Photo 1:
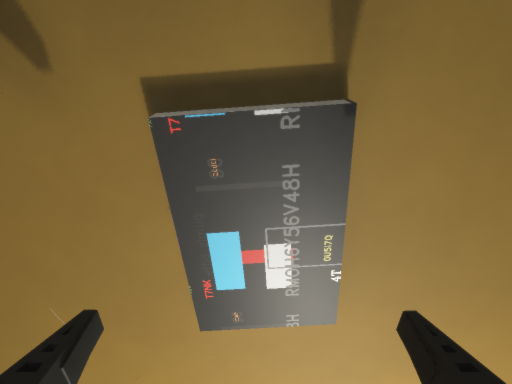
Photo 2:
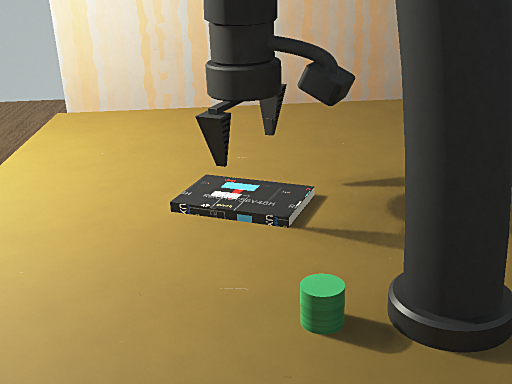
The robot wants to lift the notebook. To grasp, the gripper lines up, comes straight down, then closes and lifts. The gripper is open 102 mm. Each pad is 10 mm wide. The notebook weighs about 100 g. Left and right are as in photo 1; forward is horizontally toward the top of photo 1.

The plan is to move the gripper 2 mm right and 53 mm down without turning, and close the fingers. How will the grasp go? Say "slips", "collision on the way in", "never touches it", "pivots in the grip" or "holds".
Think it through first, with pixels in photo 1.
Open fingertips: (155, 230) and (353, 231)
Their height above the table: 8 mm
Way in: clear.
The fingers overlap it by 3 mm from their tips.
Width at the pads: 85 mm
Once gripped, the pads press on it about 5° from head-on.
Weight: about 100 g
Center of mass: (261, 235), 5 mm horizontally from the middle of where it's gripped
The pads can hold that.
Answer: holds

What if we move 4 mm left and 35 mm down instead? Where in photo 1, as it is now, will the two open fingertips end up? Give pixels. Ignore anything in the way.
(130, 252) and (353, 253)

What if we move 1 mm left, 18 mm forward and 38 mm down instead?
(133, 215) and (365, 217)

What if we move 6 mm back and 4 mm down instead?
(111, 320) and (389, 321)

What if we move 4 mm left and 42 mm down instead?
(136, 243) and (349, 244)

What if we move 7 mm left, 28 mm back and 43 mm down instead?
(141, 285) and (334, 286)

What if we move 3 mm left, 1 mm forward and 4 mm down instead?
(96, 307) and (386, 308)

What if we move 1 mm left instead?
(97, 319) and (395, 320)
